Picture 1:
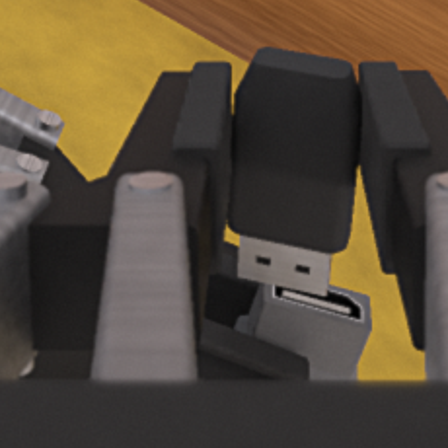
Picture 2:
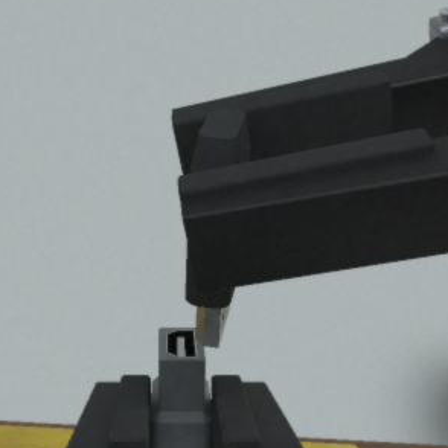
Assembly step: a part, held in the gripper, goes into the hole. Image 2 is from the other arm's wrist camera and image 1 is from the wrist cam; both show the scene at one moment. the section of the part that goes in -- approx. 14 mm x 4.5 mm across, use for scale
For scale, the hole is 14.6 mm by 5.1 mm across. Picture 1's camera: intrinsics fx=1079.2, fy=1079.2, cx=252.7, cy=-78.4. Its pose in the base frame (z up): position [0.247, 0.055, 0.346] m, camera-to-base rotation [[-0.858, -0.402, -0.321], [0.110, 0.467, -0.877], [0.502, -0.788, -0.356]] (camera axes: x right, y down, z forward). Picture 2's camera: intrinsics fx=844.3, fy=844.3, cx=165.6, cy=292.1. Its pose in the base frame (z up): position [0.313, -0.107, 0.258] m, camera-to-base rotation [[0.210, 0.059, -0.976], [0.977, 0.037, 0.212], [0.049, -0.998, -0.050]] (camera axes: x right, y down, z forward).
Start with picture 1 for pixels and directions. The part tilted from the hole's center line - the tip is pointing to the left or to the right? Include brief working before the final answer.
Tip at (284, 278)
30 mm back along its center line: (298, 110)
If it were straight, that would be at (344, 116)
The difference has a component of 45.4 px to the left
At about 6.91 px/mm, that's 45.4 / 6.91 = 6.6 mm
Its back end leans asin(6.6 / 30) = 13° that way, so its tip points to the right
So: right

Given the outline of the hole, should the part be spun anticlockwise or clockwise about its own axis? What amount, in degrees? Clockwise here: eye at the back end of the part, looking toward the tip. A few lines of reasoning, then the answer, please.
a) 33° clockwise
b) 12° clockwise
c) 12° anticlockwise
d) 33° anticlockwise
Across its tip, its midline runs from (241, 269) to (328, 288)
Matched to the hole, that would run from (239, 275) to (329, 282)
So it's rolled about 12° clockwise
So: c

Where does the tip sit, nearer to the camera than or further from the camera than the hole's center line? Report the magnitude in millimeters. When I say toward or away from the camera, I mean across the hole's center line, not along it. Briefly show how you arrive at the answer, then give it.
Picture 1: tip at (284, 278), hole at (318, 298)
Picture 2: tip at (212, 326), hole at (181, 343)
Let g be the gap along the axis, d the offset away from picture 1's camera, and s the offset to the right in picture 1
s ≈ -6.0 mm
In picture 1 it looks 0.6 mm out along the axis: 0.81 g + 0.59 d + 0.01 s = 0.6
In picture 2 it looks 5.6 mm across the axis (right is positive): -0.98 d + 0.21 s = 5.6
Solving: g = 5.9 mm, d = -7.0 mm
So: 7.0 mm nearer

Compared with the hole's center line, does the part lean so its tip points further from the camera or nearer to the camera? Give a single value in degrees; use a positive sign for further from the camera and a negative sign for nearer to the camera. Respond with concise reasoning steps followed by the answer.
If it were straight, the part would be seen about 54° from end-on
It's seen about 51° from end-on
Its back end leans 54 - 51 = 3° nearer to the camera, so its tip points further from the camera
So: 3

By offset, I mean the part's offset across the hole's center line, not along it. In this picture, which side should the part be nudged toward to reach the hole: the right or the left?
It should be nudged toward the right.

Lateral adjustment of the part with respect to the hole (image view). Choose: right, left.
Right
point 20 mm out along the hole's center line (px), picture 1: (357, 197)
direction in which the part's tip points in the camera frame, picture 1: [-0.06, 0.93, 0.35]
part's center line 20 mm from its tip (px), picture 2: (217, 225)
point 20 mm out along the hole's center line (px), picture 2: (181, 240)
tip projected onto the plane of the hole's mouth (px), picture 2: (211, 357)
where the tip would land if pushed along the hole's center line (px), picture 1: (273, 308)
